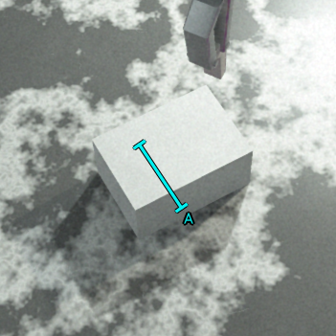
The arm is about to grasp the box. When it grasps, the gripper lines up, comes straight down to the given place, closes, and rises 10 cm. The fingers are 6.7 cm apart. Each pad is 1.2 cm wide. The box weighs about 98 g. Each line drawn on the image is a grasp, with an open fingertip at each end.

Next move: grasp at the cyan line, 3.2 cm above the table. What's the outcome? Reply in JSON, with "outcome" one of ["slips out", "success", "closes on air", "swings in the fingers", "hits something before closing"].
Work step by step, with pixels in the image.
Open fingertips: [139, 144] and [181, 207]
Way in: a finger hits the box at [131, 134].
Answer: {"outcome": "hits something before closing"}
